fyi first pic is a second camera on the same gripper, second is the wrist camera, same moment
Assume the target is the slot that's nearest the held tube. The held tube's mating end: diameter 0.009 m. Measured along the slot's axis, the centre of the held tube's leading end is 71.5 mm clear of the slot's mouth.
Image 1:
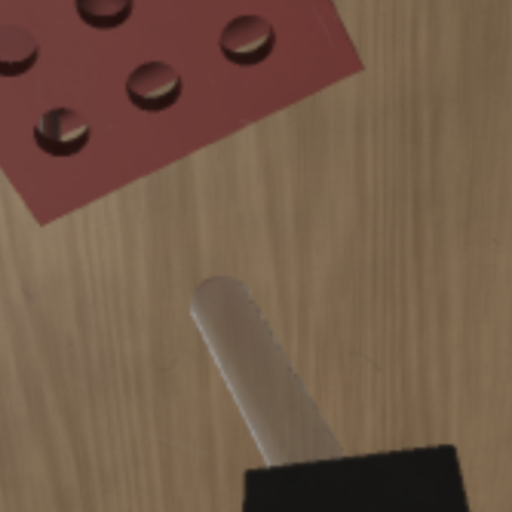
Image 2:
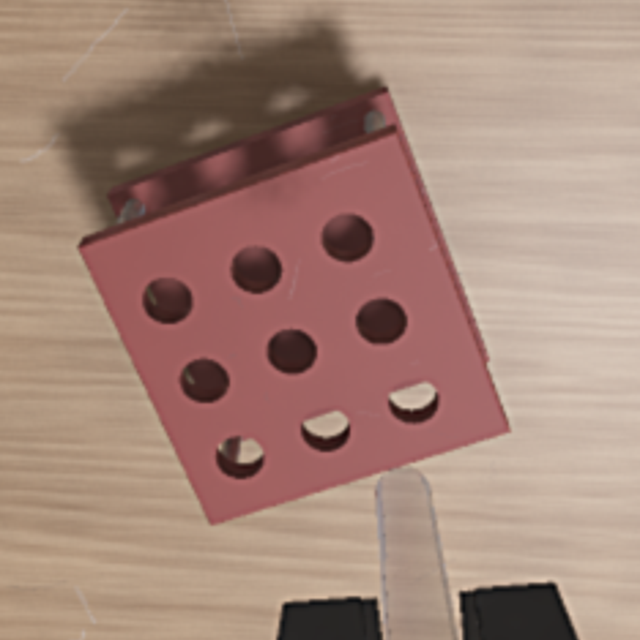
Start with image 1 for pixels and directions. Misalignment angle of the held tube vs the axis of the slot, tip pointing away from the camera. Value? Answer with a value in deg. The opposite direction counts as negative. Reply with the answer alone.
0.3
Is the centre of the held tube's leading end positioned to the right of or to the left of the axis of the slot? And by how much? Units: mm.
right, 3.9 mm
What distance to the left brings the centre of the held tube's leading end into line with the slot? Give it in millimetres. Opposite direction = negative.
3.9
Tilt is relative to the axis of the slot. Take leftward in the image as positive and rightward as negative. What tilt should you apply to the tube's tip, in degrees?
-10.9°
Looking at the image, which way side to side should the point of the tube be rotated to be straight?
Right
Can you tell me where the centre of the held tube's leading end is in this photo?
[217, 298]
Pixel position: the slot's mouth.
[154, 86]
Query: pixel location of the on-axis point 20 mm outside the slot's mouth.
[162, 134]
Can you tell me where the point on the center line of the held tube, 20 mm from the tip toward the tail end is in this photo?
[263, 381]
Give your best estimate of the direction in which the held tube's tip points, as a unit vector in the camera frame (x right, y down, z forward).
[-0.30, -0.37, 0.88]
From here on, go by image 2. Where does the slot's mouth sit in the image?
[381, 321]
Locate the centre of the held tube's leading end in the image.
[402, 490]
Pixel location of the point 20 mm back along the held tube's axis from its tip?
[410, 546]
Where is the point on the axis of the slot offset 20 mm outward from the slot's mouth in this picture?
[385, 363]
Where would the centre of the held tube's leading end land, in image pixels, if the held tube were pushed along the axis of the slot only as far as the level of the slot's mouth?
[382, 305]
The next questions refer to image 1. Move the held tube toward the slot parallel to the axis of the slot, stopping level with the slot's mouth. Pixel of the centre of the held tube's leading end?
[173, 84]
